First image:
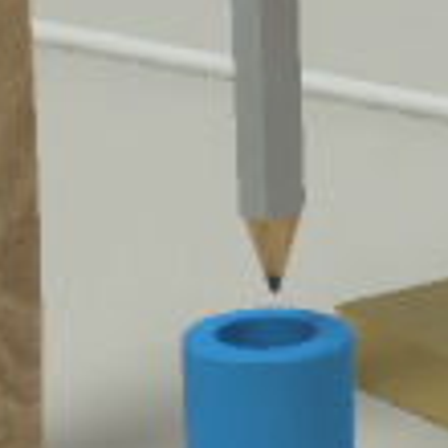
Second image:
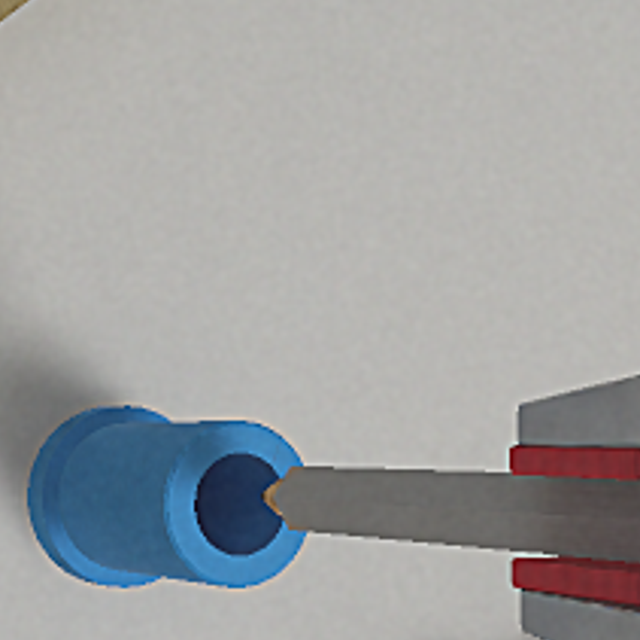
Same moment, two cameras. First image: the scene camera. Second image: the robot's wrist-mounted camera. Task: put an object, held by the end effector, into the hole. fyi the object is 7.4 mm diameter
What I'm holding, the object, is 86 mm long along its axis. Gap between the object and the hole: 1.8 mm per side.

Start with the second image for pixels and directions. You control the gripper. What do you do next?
It's lined up and straight, so slide it straight in.
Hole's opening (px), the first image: (266, 332)
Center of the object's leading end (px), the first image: (274, 292)
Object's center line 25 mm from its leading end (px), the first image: (266, 58)
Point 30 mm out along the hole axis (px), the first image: (257, 53)
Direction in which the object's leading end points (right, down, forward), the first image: [0.05, 0.94, 0.34]
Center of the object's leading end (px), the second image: (264, 495)
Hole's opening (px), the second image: (240, 504)
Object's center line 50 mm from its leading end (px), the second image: (555, 513)
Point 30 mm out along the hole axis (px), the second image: (390, 514)
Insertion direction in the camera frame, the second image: [-0.43, 0.02, 0.90]
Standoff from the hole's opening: 5 mm
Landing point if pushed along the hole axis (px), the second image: (243, 494)
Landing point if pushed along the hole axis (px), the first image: (275, 333)
